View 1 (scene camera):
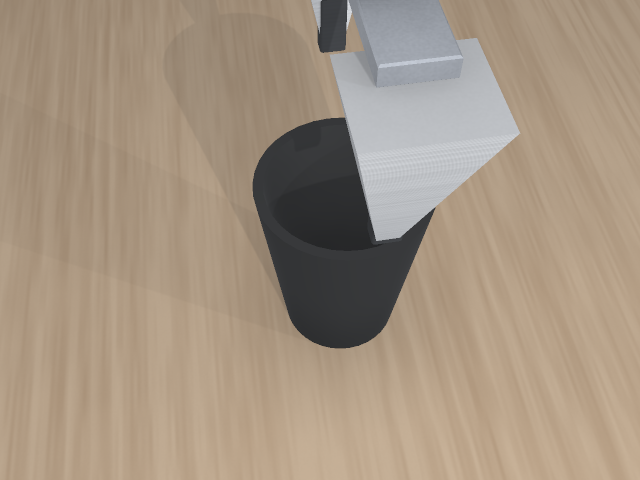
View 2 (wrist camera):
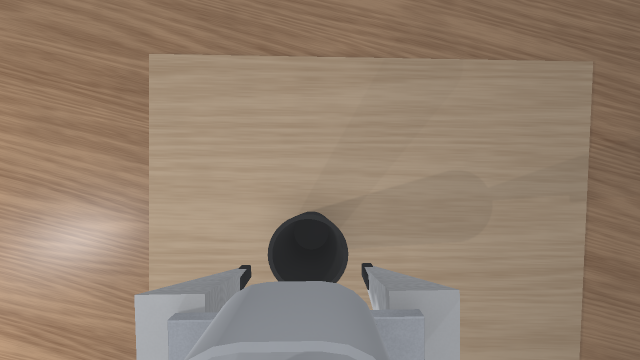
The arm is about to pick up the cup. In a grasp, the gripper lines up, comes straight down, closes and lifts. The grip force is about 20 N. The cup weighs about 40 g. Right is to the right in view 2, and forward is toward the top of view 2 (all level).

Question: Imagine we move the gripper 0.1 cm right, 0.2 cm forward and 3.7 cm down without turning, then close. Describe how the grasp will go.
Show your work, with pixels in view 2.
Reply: Open fingertips: (265, 250) and (354, 249)
Their height above the table: 6.1 cm
Way in: clear.
The fingers overlap it by 1.3 cm from their tips.
Width at the pads: 5.9 cm
Once gripped, the pads press on it head-on.
Weight: about 40 g
Center of mass: (310, 240), 0.1 cm horizontally from the middle of where it's gripped
The pads can hold that.
Answer: It's held firmly, and lifts cleanly.
